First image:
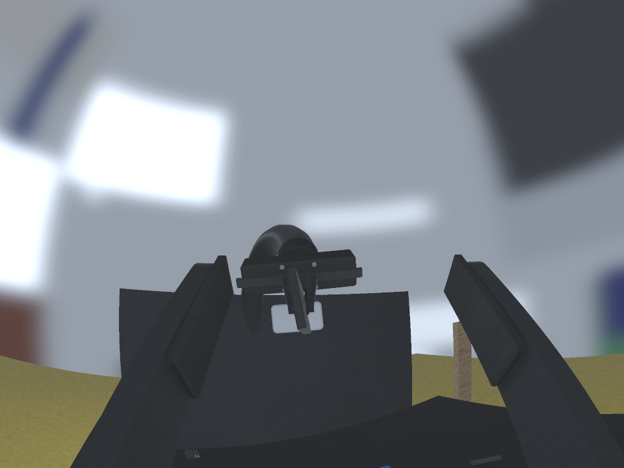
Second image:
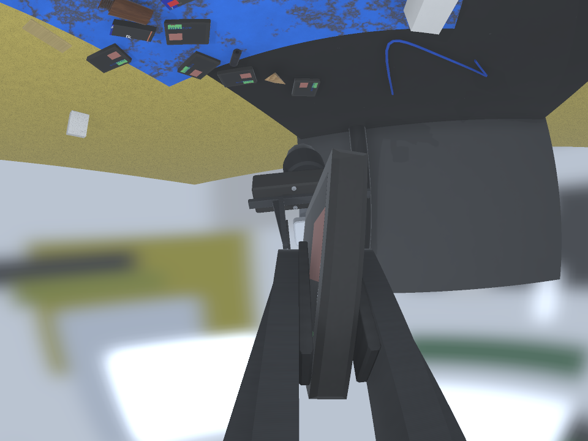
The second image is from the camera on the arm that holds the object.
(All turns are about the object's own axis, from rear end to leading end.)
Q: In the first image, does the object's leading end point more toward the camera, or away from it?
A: Toward
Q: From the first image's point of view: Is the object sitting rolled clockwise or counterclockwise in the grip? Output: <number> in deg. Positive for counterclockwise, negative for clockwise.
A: 6
